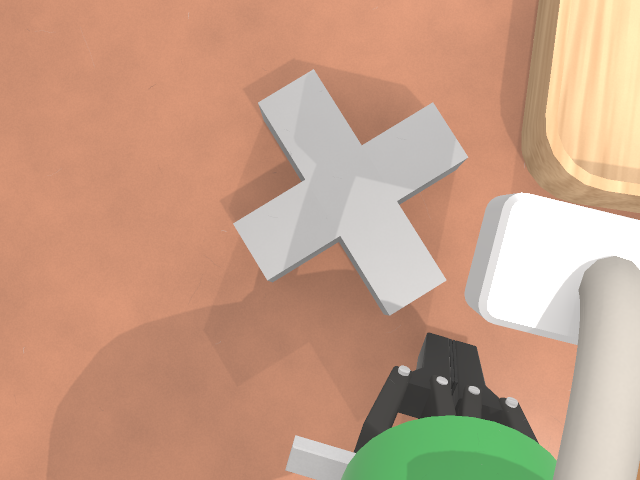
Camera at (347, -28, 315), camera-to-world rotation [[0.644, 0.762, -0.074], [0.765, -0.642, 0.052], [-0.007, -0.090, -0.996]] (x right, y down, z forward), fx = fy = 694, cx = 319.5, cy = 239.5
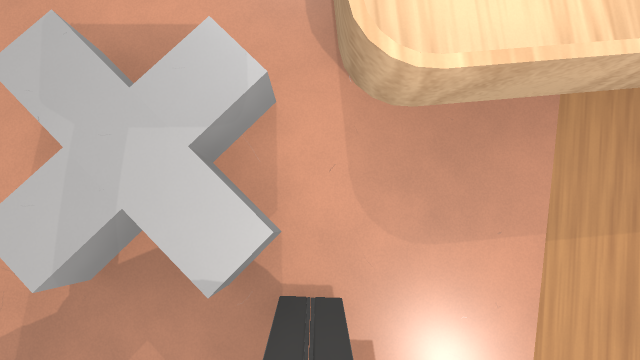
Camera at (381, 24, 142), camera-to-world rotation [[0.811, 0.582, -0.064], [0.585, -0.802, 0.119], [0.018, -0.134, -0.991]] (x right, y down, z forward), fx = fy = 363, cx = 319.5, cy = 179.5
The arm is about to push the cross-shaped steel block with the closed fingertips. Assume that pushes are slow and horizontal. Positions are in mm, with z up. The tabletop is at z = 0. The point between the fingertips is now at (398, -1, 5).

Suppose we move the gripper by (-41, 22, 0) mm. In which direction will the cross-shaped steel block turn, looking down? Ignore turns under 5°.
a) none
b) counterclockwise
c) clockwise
b
